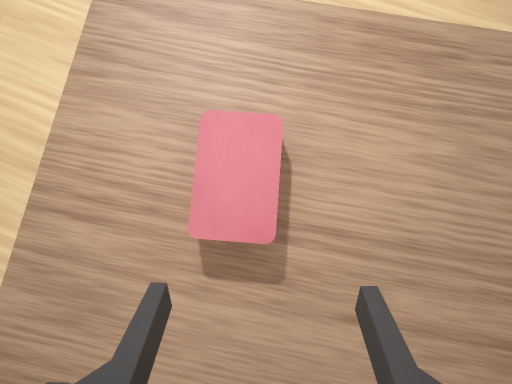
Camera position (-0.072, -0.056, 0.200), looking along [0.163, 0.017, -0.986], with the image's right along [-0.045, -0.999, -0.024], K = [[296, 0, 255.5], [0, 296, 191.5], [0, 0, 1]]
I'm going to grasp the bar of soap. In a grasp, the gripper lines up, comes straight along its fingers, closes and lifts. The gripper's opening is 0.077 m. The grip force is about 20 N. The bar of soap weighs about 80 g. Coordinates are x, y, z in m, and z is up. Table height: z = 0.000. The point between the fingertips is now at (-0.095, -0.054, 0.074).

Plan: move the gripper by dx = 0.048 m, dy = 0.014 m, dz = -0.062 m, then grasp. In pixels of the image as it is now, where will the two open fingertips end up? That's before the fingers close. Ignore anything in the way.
(177, 202) and (297, 203)

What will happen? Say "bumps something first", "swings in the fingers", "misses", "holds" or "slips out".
holds

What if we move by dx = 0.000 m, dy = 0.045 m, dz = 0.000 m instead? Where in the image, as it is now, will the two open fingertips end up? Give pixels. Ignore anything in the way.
(63, 299) and (248, 303)
